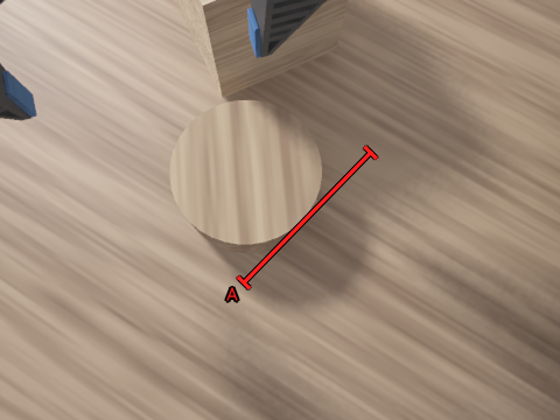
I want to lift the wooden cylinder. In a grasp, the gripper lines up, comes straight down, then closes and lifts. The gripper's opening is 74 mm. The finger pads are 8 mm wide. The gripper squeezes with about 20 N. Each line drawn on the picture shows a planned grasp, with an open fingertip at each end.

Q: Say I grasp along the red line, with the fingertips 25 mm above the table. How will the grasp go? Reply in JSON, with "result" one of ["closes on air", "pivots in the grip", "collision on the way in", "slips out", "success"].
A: {"result": "closes on air"}
